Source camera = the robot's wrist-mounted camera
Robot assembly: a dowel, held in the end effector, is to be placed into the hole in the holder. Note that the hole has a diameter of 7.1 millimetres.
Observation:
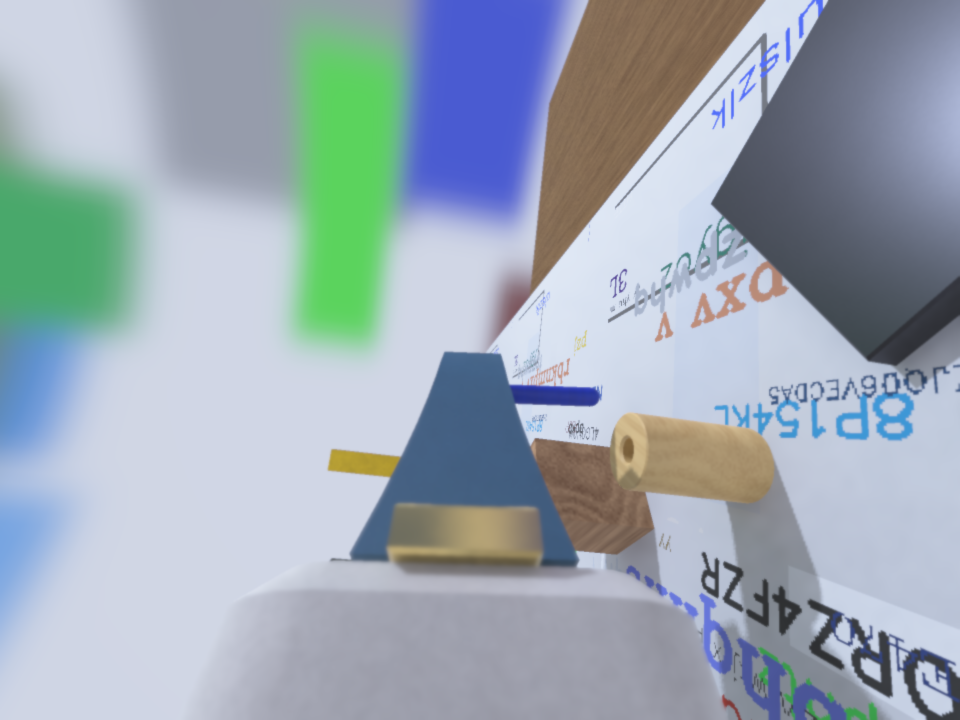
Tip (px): (599, 397)
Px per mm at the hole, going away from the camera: 1.7
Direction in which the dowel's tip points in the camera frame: [1.00, 0.04, 0.02]
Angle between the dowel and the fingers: 90°
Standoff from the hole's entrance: 3.0 mm
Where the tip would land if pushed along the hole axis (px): (608, 398)
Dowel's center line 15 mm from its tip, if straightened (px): (555, 391)
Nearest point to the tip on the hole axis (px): (616, 448)
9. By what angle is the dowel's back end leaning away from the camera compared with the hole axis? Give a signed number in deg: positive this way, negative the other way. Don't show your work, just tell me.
6
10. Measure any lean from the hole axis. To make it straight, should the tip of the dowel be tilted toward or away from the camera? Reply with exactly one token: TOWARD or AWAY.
AWAY
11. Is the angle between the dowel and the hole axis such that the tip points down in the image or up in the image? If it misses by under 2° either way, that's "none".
Up
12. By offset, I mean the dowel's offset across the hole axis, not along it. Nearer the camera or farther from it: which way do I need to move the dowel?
Nearer the camera.
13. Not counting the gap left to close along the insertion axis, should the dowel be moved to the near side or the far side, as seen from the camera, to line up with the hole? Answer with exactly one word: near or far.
near
